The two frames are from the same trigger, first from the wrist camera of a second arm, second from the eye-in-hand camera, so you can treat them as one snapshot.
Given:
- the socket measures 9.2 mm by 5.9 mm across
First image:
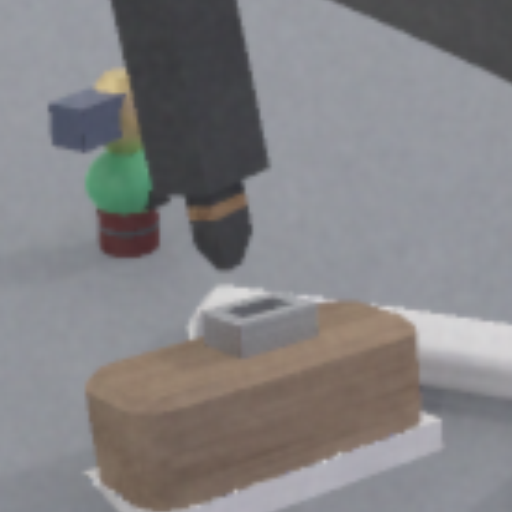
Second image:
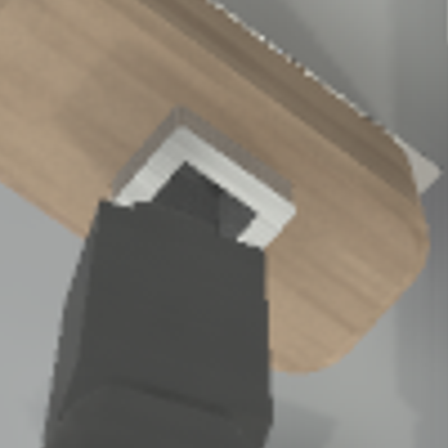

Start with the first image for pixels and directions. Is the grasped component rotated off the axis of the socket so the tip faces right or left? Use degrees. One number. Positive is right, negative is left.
4
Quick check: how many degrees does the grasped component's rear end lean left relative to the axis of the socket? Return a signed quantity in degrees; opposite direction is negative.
4
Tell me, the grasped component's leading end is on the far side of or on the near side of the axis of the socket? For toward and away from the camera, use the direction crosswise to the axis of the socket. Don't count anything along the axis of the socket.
Near side
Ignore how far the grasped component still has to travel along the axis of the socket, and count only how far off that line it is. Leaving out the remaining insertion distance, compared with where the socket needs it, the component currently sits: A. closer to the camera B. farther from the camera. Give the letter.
A
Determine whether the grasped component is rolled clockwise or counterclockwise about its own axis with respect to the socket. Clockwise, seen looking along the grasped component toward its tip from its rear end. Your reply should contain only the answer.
Counterclockwise
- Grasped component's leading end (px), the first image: (229, 267)
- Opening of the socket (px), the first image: (258, 307)
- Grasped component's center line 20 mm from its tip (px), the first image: (203, 137)
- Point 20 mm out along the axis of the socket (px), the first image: (243, 178)
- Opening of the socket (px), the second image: (203, 209)
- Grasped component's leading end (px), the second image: (168, 218)
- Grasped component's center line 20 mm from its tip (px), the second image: (162, 308)
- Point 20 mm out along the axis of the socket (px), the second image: (208, 308)
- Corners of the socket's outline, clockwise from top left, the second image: (184, 160), (259, 214), (221, 257), (146, 204)
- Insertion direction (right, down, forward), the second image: [-0.03, -0.33, 0.94]
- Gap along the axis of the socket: 7.2 mm
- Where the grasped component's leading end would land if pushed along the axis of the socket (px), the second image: (167, 185)
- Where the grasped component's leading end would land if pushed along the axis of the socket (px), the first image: (235, 313)
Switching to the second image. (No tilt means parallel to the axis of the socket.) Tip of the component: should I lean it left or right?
Left.
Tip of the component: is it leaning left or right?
Right.
